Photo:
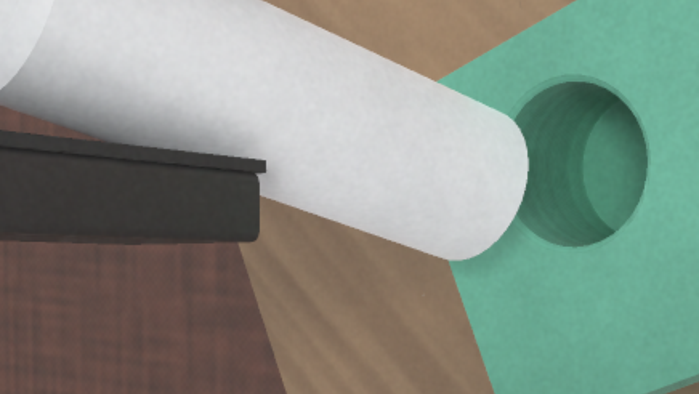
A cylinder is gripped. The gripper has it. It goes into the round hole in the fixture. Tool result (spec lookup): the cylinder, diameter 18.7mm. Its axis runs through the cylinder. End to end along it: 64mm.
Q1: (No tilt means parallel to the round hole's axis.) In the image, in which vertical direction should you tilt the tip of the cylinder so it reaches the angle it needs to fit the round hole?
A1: Up

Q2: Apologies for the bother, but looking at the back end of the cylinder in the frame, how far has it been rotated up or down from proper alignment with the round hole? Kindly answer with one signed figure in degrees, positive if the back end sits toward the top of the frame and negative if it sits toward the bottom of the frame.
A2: +16°

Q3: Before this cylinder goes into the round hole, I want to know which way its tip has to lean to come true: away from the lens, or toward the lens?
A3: Away from the lens

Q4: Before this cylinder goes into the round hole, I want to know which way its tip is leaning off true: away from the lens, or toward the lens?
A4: Toward the lens

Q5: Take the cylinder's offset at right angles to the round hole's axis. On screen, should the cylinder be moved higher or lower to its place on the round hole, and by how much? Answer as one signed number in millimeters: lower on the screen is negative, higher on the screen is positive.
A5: +3 mm

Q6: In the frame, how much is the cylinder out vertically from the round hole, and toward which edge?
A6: 3 mm, toward the bottom edge

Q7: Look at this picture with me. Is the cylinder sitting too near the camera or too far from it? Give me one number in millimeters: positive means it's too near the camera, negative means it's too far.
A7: -8 mm

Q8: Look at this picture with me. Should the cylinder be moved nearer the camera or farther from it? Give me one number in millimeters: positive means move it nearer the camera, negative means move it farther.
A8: +8 mm
